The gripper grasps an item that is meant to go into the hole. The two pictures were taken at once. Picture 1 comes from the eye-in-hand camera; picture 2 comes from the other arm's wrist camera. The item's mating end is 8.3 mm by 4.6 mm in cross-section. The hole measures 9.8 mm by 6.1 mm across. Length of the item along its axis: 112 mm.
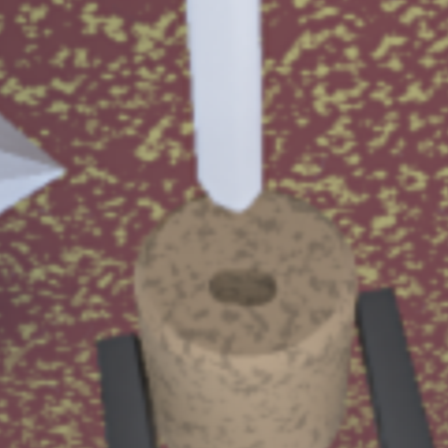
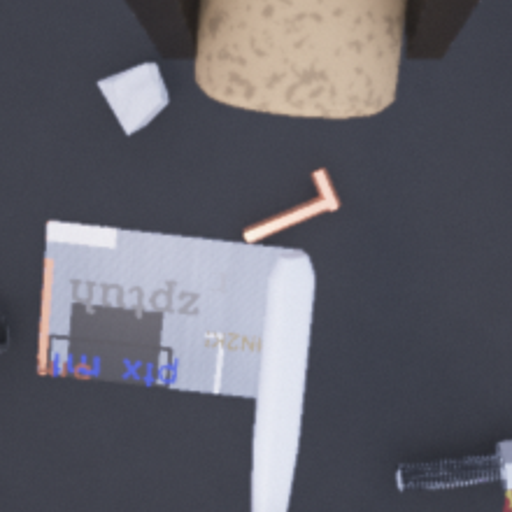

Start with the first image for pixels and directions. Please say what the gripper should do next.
Twist the item 22.4° counterclockwise, as seen from its back end. Shift the item 1.3 mm right and 2.7 mm to the far side. Then slide it straight in.
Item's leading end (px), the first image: (231, 198)
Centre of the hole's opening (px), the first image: (242, 286)
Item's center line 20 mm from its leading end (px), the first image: (226, 94)
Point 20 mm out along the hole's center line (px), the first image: (241, 203)
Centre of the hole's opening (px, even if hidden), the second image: (298, 101)
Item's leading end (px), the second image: (293, 255)
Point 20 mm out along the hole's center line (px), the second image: (286, 222)
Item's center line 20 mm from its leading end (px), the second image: (283, 365)
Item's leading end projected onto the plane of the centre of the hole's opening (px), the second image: (308, 105)
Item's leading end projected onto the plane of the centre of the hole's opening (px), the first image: (233, 303)
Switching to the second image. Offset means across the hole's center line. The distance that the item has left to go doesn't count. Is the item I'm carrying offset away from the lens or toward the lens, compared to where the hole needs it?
It's offset toward the lens.
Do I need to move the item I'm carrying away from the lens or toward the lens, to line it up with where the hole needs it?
I need to move it away from the lens.
